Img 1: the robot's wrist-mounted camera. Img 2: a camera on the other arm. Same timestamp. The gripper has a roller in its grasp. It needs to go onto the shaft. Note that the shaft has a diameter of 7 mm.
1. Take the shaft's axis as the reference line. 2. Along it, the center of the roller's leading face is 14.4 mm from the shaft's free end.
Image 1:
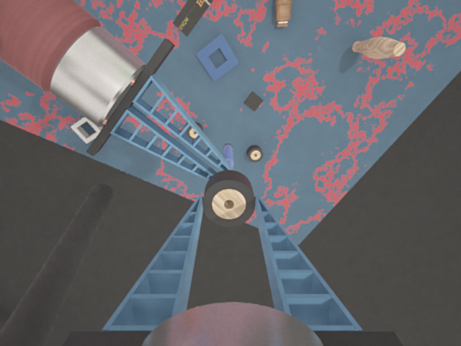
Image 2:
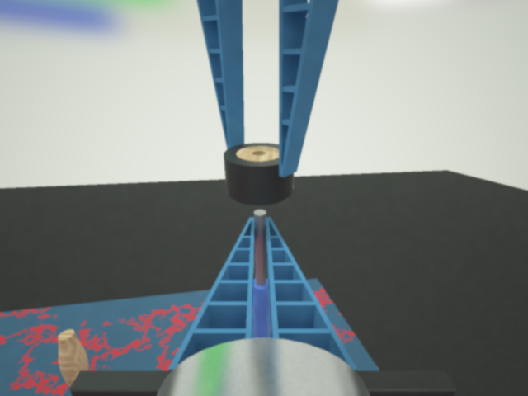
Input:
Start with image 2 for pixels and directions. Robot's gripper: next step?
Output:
It's lined up and straight, so push it straight on.
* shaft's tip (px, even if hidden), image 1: (228, 184)
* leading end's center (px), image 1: (228, 191)
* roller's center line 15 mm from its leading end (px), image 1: (228, 200)
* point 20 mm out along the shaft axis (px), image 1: (228, 195)
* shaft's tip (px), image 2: (259, 212)
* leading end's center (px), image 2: (259, 189)
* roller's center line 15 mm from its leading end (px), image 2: (259, 164)
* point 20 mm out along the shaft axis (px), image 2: (259, 180)
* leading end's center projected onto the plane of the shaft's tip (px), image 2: (259, 212)
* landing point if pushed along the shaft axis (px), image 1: (228, 184)
